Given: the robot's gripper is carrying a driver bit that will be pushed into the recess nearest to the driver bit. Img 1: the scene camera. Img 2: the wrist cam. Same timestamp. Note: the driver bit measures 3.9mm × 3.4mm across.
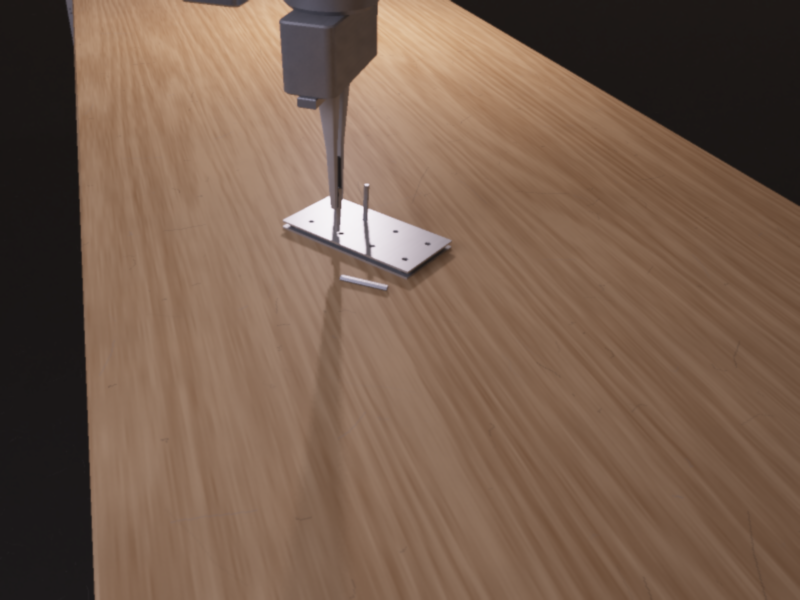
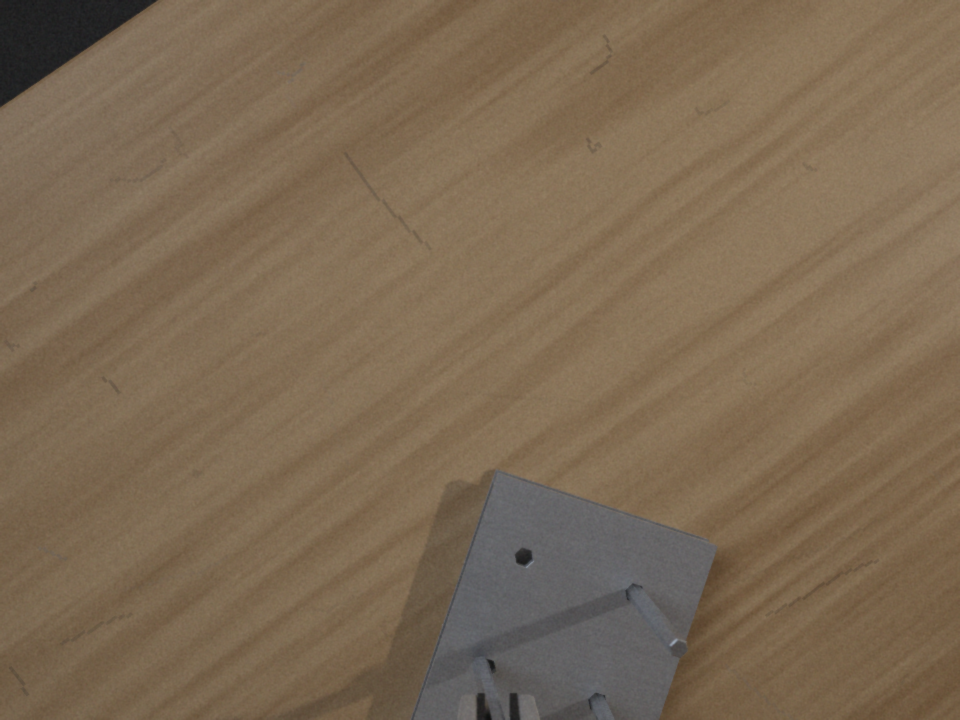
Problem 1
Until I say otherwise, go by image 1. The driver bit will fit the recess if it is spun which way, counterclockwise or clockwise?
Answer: clockwise
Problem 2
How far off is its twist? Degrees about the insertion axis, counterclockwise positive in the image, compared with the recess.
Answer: +19
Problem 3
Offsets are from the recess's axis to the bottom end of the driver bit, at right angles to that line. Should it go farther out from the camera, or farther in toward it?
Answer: Farther out from the camera, 0.7 mm.
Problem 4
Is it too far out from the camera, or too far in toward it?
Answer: Too far in toward the camera, 0.7 mm.
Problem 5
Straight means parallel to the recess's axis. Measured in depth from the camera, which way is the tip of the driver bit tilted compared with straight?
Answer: Toward the camera
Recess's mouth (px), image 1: (341,233)
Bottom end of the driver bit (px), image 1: (337,231)
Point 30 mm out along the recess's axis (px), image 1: (342,193)
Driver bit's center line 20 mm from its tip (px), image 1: (339,204)
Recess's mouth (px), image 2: (486,668)
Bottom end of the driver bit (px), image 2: (480,663)
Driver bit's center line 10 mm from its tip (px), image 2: (486,687)
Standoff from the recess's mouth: 2.1 mm
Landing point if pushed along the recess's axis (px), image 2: (479,658)
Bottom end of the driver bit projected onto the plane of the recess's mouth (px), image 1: (337,233)
